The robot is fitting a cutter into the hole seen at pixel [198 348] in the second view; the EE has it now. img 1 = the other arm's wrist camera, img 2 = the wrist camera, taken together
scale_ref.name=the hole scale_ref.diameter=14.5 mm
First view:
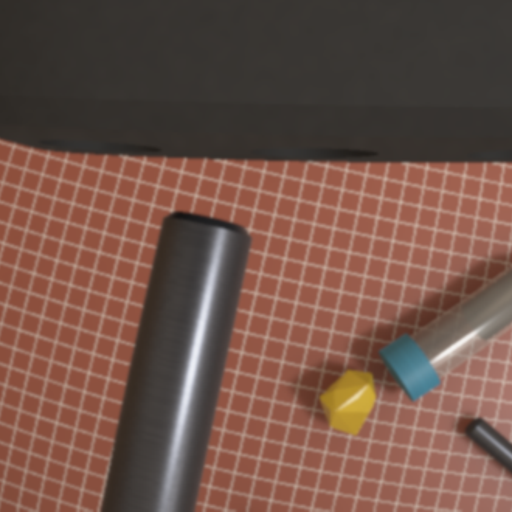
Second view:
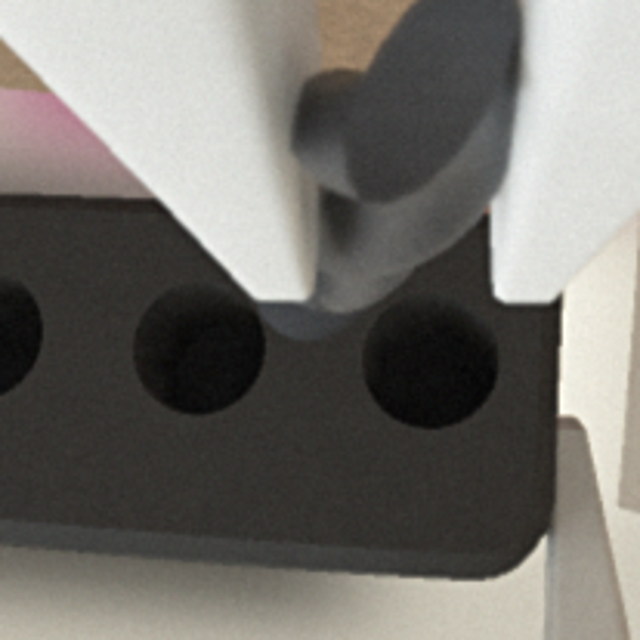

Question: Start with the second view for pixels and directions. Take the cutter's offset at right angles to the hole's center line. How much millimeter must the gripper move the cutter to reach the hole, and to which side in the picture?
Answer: 12.6 mm to the left

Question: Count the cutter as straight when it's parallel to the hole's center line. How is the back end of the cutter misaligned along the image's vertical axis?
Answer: Tilted down

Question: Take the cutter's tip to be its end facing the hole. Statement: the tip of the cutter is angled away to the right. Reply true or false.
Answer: false

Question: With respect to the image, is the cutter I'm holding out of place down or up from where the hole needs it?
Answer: up

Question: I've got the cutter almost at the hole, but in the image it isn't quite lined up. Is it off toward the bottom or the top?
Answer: top

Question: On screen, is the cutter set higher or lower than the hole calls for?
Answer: higher
